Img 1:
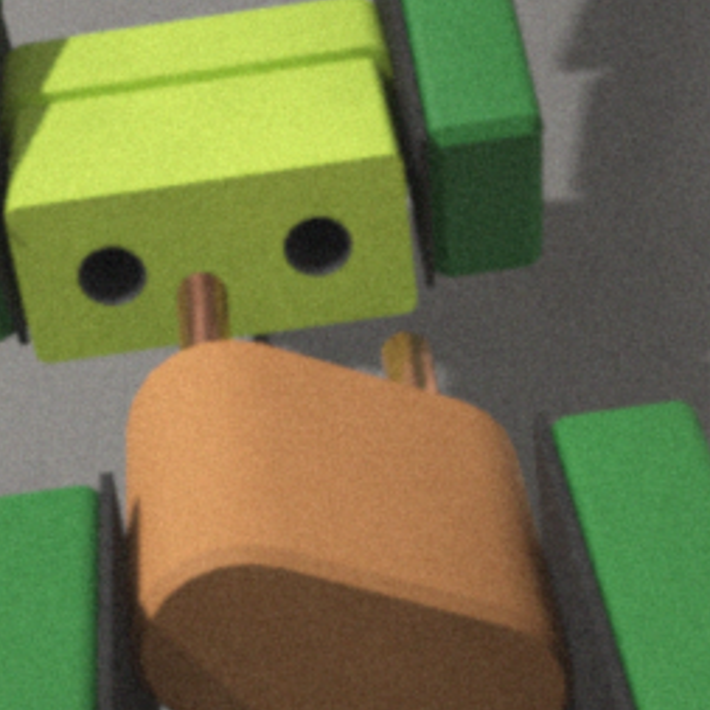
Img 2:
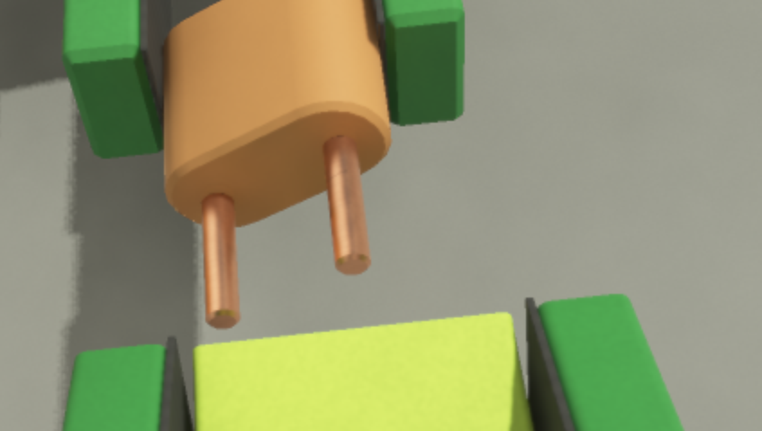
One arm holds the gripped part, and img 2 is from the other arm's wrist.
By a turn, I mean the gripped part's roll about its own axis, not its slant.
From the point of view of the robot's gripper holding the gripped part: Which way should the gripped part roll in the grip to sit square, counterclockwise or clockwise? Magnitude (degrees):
counterclockwise, 28°

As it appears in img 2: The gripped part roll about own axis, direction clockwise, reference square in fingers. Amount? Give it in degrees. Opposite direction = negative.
-28

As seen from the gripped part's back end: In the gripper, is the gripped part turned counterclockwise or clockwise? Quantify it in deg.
clockwise, 28°

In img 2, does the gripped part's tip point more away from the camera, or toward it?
toward

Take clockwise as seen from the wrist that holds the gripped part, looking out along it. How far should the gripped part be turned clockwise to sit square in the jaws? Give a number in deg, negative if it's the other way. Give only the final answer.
-28
